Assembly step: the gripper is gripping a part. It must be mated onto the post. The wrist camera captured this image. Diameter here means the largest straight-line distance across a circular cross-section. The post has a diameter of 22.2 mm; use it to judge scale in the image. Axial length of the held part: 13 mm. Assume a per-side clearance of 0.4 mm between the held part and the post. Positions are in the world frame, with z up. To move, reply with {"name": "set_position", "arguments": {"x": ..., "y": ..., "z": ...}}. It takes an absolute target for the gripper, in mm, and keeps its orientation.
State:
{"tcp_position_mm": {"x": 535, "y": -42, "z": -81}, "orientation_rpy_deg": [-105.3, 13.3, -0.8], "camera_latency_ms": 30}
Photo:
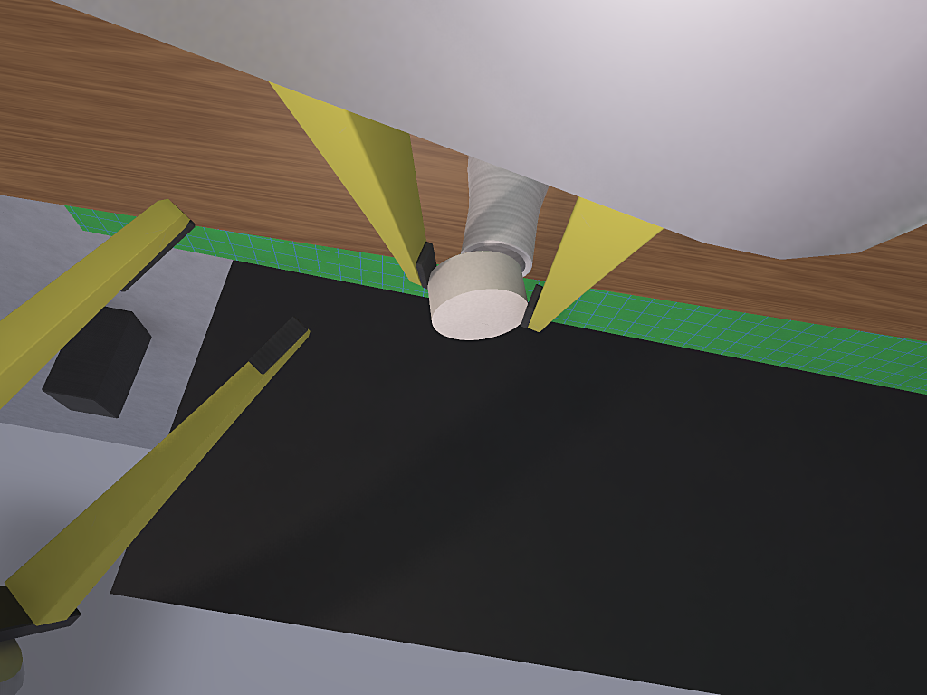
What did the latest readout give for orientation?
[-105.3, 13.3, -0.8]
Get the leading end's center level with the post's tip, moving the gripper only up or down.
{"name": "set_position", "arguments": {"x": 535, "y": -42, "z": -91}}
